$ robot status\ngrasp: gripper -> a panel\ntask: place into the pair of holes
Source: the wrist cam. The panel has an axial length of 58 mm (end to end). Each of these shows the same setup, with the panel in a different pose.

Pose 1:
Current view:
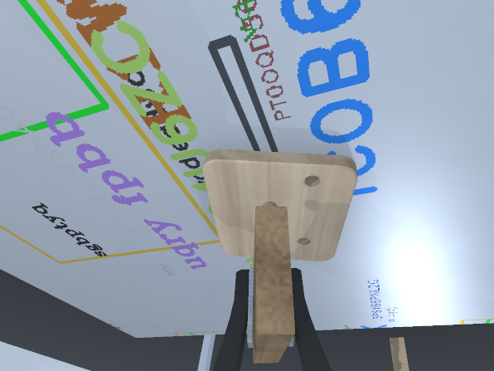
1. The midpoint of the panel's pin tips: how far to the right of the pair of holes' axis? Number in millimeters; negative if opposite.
-20

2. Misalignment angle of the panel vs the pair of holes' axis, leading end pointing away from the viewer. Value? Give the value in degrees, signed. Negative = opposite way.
-6

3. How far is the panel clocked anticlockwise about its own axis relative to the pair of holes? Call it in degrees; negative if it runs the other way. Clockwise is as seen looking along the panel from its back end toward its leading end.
-4

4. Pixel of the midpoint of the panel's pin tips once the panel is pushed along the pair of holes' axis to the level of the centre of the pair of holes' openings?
(268, 217)

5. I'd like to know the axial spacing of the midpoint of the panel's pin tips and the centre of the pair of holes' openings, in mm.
10 mm

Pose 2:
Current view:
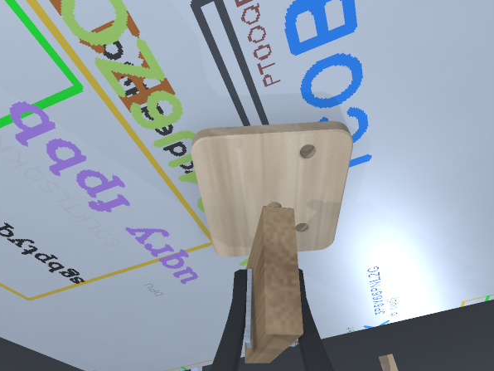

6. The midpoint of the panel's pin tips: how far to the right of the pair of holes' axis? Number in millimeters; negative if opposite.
-22

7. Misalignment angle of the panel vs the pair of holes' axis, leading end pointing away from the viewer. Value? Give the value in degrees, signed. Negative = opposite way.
-12

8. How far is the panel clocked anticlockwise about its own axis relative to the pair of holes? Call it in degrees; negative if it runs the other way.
-11

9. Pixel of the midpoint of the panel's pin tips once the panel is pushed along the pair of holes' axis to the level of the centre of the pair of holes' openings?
(264, 220)

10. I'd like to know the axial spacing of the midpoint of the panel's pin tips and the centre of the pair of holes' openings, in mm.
8 mm

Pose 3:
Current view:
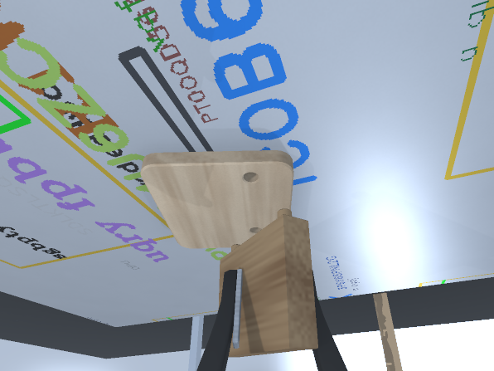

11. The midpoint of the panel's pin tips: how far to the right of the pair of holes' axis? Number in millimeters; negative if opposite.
+2

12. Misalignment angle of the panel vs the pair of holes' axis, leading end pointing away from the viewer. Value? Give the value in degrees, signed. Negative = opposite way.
-7

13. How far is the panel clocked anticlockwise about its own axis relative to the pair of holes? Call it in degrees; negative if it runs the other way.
-32

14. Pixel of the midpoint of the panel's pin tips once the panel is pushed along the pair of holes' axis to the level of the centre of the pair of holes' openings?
(257, 205)

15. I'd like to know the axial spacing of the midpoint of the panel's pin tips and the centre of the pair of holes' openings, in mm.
15 mm

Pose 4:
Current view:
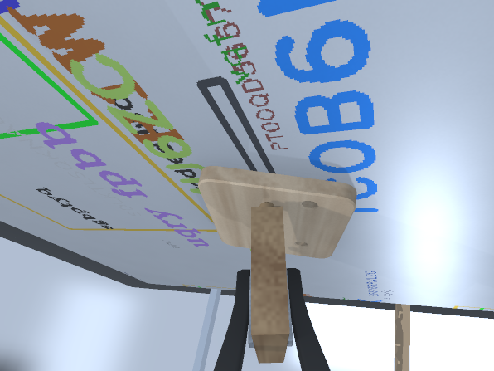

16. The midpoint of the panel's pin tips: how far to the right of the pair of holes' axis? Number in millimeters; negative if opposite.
-18

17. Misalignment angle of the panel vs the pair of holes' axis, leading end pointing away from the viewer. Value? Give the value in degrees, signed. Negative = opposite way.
+8

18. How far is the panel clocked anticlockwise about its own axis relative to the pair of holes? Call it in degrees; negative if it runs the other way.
0

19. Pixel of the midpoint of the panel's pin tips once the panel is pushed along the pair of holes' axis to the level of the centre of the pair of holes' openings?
(269, 223)

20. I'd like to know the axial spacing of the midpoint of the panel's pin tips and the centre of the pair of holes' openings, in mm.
5 mm
